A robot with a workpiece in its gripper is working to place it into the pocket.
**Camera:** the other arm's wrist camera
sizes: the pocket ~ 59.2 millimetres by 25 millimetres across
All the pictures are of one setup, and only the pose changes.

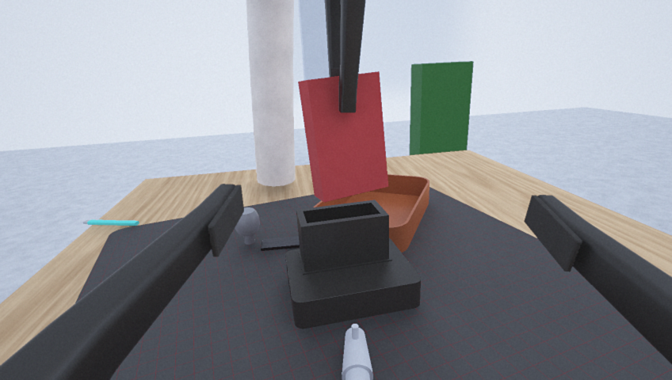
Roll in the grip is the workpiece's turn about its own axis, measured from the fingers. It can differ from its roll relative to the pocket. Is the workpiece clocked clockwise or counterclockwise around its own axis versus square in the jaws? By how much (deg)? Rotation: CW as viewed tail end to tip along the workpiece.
11 degrees counterclockwise
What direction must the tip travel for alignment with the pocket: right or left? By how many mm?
9.2 mm left
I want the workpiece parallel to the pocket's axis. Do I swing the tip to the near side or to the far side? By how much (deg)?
3 degrees to the far side
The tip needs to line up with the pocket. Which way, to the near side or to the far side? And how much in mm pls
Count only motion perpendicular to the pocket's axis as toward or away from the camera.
2.9 mm to the near side
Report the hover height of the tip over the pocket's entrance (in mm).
16.9

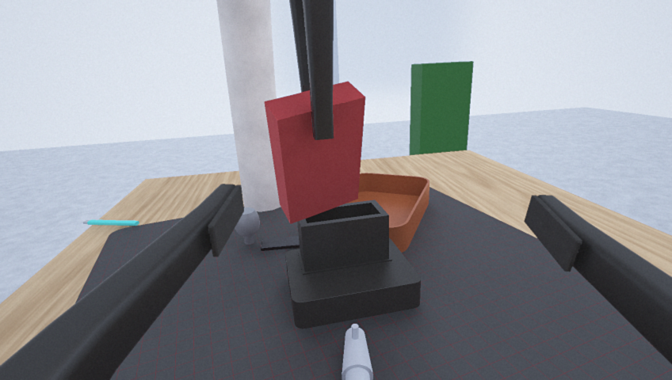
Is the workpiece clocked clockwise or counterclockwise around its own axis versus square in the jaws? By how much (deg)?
14 degrees counterclockwise
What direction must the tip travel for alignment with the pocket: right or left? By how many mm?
16.7 mm right
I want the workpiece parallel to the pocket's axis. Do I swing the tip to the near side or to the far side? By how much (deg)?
25 degrees to the near side
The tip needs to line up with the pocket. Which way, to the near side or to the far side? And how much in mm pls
11.8 mm to the far side
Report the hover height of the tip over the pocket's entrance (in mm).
14.9
